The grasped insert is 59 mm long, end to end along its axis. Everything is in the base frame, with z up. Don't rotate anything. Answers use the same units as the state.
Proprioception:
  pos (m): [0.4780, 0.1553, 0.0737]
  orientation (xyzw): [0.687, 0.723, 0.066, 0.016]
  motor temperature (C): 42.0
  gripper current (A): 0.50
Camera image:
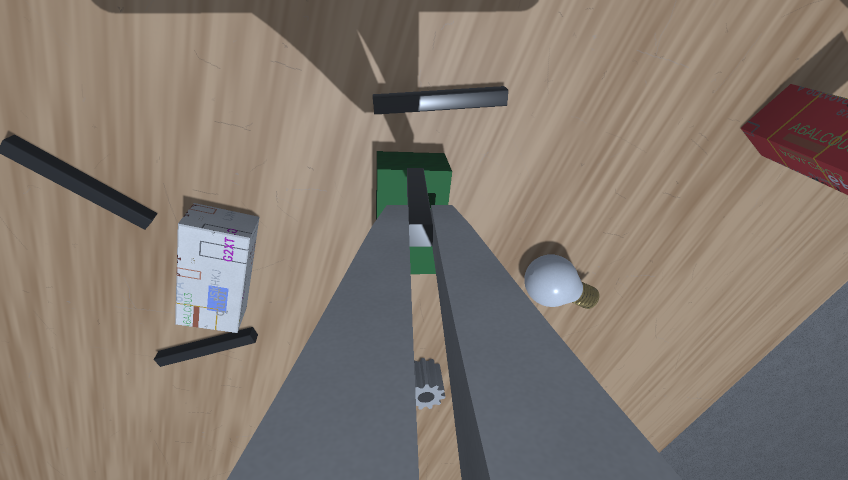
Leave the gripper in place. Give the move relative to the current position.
[0.0000, 0.0000, 0.0000]
